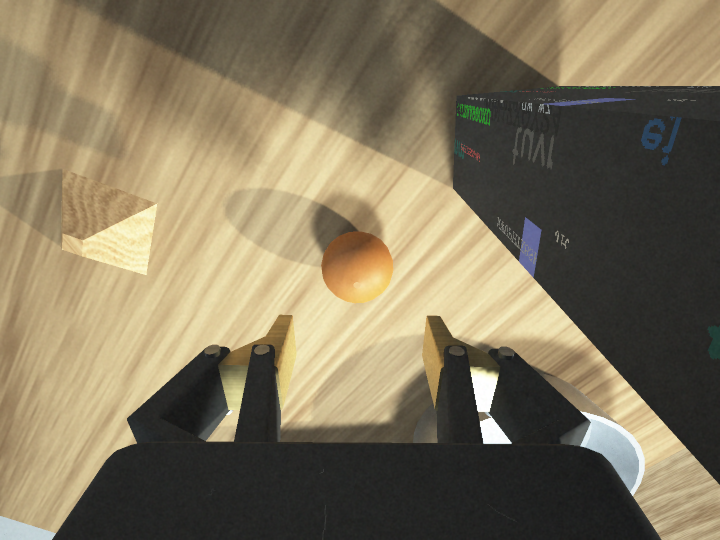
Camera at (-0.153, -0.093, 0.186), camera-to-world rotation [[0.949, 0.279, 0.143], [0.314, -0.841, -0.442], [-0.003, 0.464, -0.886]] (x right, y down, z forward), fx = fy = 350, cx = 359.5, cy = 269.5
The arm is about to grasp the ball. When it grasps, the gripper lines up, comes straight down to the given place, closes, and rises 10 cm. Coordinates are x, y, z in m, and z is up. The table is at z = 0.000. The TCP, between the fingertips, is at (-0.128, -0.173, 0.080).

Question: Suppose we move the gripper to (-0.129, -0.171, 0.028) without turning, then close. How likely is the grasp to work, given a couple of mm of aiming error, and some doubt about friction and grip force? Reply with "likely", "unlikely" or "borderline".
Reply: borderline

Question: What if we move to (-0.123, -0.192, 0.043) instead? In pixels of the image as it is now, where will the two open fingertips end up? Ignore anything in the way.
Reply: (307, 320) and (405, 321)

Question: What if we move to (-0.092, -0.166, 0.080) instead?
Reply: (387, 346) and (514, 347)

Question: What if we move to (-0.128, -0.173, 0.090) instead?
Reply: (289, 353) and (428, 354)

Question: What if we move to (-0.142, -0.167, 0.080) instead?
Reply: (258, 313) and (392, 314)
